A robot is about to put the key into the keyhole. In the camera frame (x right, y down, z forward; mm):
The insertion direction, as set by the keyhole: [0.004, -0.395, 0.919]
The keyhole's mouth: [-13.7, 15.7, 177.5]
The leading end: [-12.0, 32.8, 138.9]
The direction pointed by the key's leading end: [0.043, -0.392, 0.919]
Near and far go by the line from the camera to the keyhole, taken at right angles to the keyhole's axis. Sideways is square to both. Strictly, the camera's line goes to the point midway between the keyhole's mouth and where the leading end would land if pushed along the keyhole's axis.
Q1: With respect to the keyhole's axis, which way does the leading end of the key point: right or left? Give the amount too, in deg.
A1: right, 2°

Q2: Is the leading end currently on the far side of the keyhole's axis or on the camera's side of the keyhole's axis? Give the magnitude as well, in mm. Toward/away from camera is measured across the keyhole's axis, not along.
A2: far side, 0.2 mm

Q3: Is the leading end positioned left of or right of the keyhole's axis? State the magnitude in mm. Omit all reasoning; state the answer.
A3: right, 1.9 mm
